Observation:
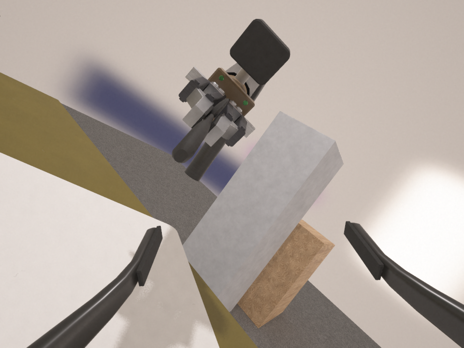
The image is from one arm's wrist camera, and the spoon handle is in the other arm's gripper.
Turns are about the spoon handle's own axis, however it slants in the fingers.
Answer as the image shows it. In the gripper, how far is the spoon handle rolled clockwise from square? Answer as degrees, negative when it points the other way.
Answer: 5

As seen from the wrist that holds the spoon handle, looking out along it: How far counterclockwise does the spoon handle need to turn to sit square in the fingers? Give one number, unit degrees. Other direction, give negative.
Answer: -5

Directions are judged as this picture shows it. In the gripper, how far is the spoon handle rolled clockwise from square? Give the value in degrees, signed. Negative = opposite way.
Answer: 5
